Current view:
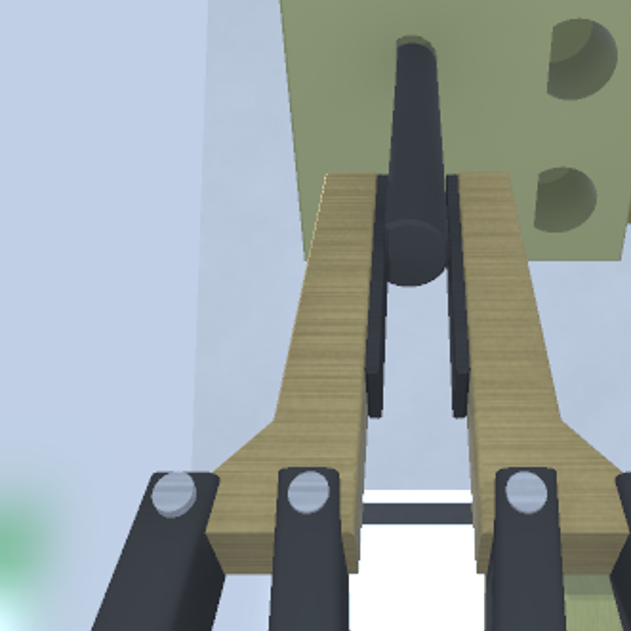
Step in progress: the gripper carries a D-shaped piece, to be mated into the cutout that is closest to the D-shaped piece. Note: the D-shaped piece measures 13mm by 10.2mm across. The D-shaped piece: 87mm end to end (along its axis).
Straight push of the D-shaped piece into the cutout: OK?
Yes. It's lined up and straight, so push it straight in.
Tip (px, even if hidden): [412, 65]
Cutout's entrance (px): [411, 60]
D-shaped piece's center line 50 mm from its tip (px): [410, 150]
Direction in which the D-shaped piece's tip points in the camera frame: [0.00, -0.49, 0.87]
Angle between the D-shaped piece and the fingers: 12°
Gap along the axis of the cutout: 4.1 mm
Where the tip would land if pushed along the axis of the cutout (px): [412, 60]
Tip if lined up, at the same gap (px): [411, 65]
